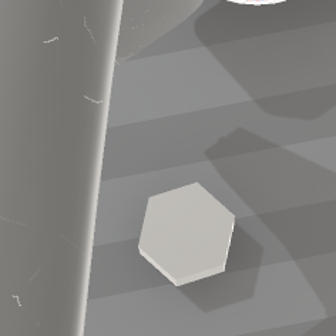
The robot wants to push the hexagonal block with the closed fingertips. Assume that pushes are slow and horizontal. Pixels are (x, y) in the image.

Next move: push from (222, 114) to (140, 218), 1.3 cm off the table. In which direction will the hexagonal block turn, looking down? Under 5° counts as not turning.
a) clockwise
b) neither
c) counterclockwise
c
